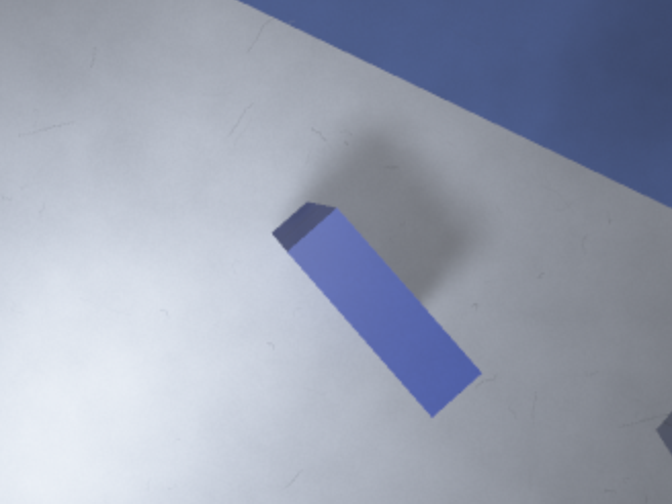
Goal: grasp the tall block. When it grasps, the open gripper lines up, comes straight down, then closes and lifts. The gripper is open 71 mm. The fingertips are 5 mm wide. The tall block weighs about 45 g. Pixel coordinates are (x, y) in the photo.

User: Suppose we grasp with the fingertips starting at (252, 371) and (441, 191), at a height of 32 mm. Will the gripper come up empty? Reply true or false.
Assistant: false
